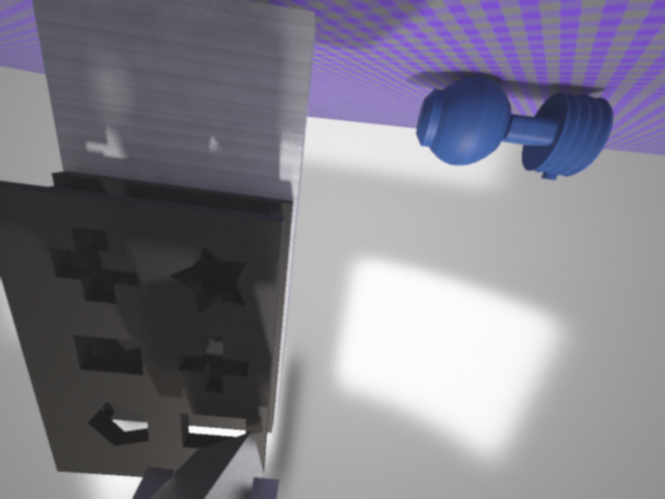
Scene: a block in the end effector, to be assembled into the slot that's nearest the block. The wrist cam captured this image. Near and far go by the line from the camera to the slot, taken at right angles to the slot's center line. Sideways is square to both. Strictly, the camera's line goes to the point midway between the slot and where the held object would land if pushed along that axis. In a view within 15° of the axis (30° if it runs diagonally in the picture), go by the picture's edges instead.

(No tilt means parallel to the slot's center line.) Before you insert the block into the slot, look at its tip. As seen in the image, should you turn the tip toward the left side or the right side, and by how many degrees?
The left side, 12 degrees

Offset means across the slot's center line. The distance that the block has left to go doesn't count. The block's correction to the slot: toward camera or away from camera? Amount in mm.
Toward camera, 4 mm.

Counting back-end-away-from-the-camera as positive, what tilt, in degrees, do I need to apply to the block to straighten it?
30 degrees

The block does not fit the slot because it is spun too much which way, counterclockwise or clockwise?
counterclockwise

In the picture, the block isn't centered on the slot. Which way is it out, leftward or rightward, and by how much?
Rightward, 10 mm
